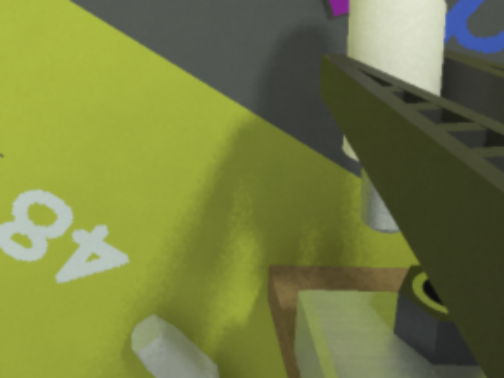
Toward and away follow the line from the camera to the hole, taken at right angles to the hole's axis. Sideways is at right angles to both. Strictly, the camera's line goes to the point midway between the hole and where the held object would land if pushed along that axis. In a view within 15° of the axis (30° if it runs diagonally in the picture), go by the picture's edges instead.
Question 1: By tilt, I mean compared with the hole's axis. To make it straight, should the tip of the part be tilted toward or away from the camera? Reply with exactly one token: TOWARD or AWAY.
AWAY

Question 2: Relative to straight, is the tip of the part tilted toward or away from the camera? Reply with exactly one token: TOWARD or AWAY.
TOWARD

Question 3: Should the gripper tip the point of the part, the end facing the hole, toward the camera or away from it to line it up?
Away from it

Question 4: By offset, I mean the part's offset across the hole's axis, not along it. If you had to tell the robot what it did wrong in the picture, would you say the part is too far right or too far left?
I'd say it's too far left.

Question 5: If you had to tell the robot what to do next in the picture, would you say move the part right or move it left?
I'd say move it right.

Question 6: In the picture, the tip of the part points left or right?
right

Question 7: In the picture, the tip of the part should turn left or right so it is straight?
left
